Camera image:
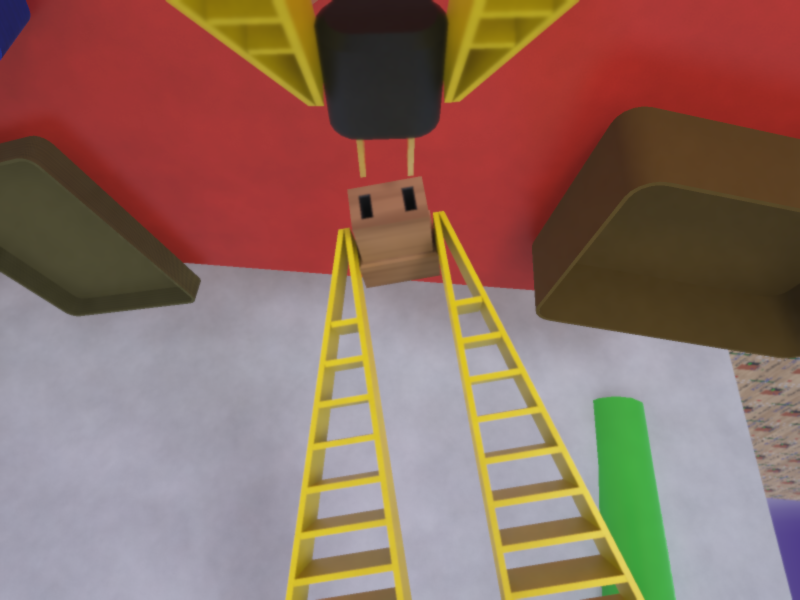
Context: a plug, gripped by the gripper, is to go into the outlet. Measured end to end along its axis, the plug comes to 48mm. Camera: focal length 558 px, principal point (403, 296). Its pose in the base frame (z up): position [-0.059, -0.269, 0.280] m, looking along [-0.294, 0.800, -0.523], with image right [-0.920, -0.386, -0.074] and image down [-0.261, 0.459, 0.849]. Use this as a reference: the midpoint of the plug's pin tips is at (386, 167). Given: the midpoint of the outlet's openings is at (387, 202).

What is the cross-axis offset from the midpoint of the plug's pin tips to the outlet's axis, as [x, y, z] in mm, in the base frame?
[0.7, 0.8, 3.2]
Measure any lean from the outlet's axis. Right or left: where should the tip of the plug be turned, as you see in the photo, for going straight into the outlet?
right
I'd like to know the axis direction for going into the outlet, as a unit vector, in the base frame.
[-0.47, 0.88, -0.12]
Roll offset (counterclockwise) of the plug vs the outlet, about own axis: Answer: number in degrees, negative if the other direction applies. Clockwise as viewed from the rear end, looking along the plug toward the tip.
-6
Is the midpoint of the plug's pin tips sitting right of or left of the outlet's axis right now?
right
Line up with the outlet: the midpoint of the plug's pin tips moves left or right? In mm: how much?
left, 1.7 mm
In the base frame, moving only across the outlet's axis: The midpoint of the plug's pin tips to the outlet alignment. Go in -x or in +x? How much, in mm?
+x, 0.7 mm
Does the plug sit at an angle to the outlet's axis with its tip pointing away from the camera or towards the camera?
away
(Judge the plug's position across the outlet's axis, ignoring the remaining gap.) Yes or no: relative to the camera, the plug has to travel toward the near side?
Yes
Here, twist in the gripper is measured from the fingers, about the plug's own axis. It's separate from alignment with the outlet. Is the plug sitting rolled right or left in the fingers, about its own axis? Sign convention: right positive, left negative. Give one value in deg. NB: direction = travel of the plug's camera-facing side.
0
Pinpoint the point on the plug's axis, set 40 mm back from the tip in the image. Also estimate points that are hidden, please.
(382, 45)
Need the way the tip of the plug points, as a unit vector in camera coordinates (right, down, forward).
[0.00, 0.42, 0.91]
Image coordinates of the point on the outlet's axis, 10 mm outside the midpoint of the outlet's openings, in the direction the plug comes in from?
(382, 181)
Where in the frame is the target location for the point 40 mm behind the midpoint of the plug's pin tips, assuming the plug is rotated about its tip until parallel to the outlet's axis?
(362, 45)
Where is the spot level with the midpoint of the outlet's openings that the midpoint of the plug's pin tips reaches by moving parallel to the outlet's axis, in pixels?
(391, 193)
